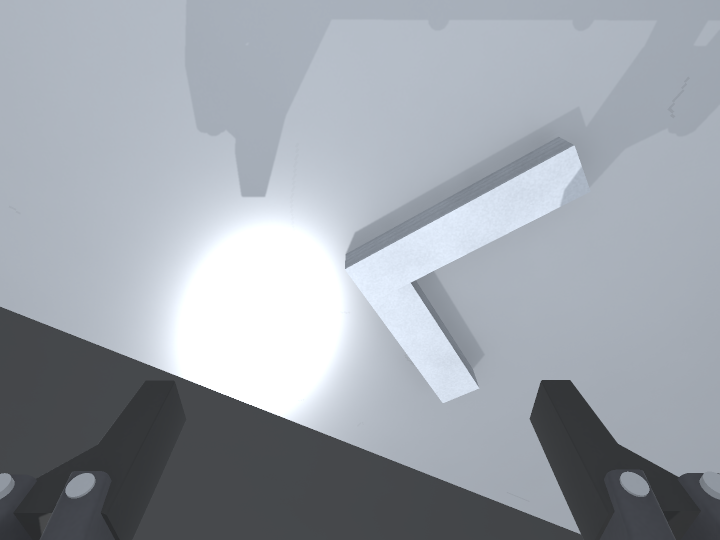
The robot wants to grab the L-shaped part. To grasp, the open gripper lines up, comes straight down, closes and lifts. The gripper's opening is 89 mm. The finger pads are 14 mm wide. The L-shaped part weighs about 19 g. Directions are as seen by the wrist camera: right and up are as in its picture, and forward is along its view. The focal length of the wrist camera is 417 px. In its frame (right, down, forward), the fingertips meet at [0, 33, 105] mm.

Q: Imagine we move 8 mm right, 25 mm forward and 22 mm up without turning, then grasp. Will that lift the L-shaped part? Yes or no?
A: No
